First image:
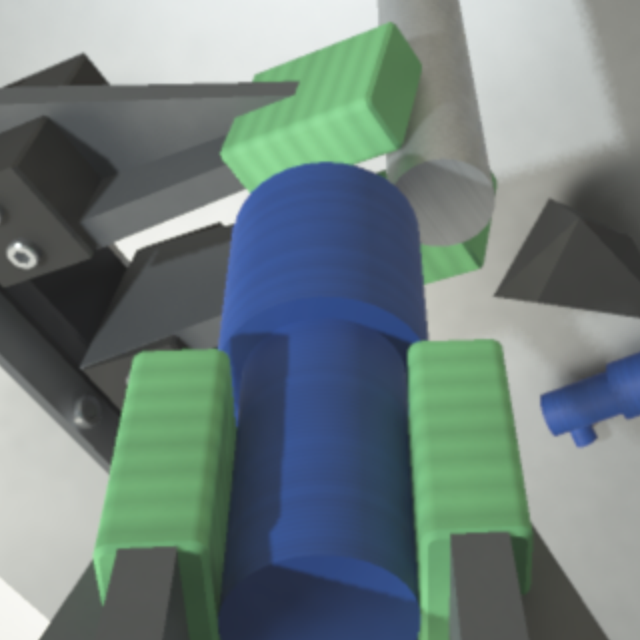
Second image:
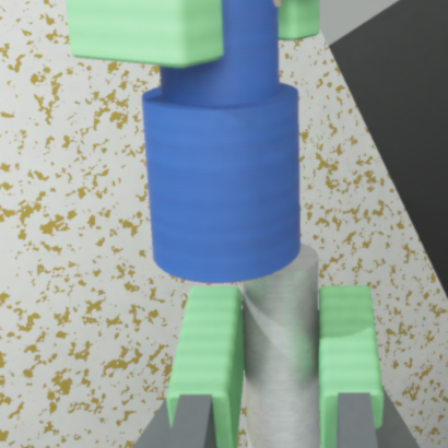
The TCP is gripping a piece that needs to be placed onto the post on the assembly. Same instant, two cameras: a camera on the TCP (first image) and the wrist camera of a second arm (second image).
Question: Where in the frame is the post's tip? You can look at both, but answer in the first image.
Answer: [441, 203]

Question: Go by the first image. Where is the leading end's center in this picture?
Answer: [326, 237]

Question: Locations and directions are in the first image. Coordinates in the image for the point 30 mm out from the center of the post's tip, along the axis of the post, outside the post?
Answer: [462, 375]

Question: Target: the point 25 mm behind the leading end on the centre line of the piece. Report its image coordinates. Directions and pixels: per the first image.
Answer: [324, 390]

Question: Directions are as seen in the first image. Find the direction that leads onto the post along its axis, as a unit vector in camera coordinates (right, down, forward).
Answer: [-0.05, -0.49, 0.87]

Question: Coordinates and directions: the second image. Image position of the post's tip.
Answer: [279, 256]

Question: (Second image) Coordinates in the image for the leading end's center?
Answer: [227, 250]

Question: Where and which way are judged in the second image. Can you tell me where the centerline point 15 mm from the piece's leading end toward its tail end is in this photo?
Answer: [223, 152]

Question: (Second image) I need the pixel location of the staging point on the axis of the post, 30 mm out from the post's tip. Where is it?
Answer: [275, 79]

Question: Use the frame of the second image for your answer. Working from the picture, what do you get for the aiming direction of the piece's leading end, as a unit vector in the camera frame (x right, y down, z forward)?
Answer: [0.01, 0.97, 0.26]

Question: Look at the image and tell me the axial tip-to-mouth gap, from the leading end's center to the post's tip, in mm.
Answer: 7

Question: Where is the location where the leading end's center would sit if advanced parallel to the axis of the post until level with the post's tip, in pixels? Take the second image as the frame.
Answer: [229, 291]

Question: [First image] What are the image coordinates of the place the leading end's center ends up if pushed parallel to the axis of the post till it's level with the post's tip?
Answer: [327, 204]

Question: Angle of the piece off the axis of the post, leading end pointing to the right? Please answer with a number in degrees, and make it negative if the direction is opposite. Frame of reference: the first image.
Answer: 0

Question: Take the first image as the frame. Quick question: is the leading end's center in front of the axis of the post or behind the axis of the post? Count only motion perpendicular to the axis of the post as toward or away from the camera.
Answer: in front

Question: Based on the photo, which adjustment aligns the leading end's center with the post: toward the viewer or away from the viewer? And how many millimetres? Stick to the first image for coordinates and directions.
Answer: 1 mm away

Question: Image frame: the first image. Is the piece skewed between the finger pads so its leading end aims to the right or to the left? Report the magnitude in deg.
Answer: 0 degrees

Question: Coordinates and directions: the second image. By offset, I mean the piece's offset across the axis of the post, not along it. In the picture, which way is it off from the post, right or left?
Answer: left
